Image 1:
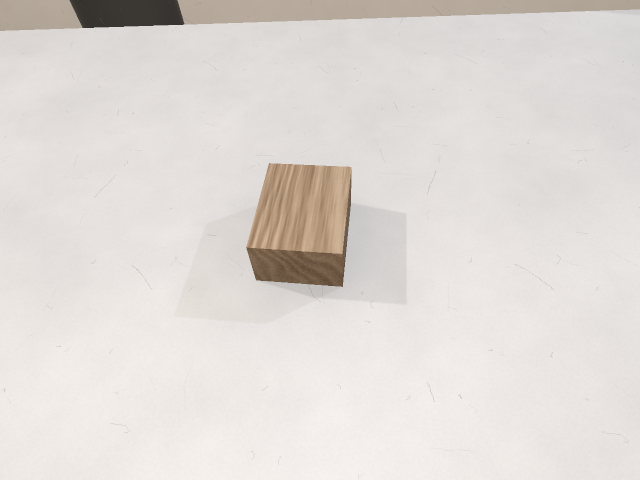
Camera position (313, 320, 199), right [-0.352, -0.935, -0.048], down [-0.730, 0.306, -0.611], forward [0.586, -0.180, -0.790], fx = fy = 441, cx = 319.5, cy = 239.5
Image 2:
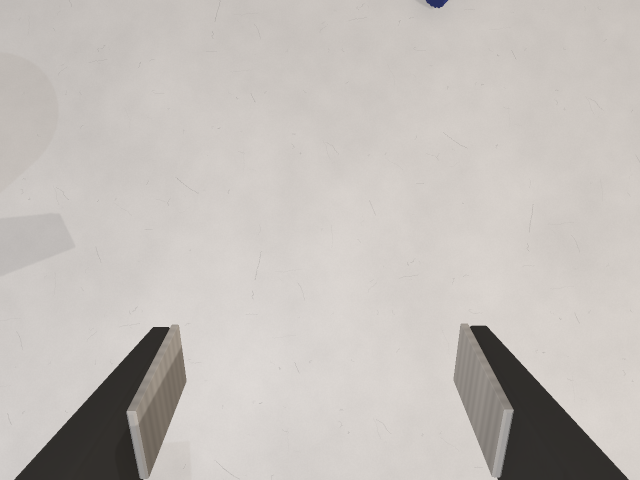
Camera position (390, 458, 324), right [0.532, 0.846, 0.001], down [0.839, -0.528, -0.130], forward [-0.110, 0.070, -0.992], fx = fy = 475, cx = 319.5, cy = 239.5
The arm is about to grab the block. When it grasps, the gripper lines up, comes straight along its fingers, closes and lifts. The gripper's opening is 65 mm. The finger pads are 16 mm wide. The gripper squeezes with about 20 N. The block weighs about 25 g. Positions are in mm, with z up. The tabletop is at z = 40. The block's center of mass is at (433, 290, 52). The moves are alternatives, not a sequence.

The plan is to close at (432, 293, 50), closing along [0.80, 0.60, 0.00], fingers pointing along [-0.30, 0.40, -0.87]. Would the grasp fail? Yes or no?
No

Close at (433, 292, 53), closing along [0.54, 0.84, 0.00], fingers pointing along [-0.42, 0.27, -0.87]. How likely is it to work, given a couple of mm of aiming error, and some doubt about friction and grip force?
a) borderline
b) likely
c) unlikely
b

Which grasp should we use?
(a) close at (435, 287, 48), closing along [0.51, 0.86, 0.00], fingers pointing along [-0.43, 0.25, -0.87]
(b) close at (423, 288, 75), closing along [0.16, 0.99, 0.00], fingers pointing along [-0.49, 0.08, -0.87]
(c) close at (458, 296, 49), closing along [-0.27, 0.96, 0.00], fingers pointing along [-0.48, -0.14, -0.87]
(a)

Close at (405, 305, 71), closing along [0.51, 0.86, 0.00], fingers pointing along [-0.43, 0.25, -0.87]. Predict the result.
The fingers miss it, and close on air.

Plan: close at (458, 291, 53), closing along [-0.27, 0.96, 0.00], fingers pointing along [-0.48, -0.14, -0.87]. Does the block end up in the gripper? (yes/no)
no

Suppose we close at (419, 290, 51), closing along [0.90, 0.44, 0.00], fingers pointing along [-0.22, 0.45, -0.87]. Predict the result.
A finger hits the block on the way in.

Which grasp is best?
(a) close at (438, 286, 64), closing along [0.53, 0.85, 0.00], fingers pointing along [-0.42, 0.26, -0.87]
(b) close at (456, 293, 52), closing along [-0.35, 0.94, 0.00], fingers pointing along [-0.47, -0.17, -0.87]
(a)

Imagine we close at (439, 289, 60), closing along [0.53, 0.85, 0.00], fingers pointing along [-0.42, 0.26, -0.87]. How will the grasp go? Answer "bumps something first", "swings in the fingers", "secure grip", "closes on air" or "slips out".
secure grip

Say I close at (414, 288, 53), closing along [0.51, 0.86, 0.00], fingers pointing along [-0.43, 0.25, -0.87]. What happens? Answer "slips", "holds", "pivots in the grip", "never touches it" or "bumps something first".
holds
